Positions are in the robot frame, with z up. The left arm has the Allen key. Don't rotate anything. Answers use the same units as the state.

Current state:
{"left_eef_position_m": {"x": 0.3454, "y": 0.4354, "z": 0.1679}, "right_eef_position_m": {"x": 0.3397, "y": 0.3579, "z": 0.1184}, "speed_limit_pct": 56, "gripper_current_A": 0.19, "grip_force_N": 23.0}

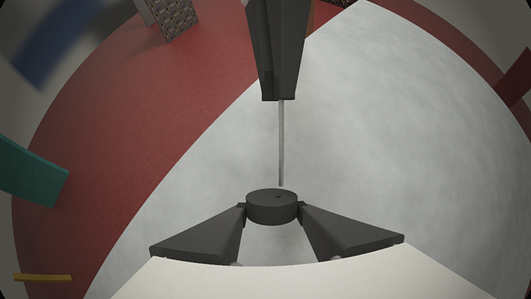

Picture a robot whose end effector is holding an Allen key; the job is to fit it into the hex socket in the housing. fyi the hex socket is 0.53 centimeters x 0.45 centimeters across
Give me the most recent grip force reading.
23.0 N
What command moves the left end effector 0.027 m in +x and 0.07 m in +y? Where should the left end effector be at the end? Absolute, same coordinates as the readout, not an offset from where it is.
{"x": 0.3724, "y": 0.5054, "z": 0.1679}
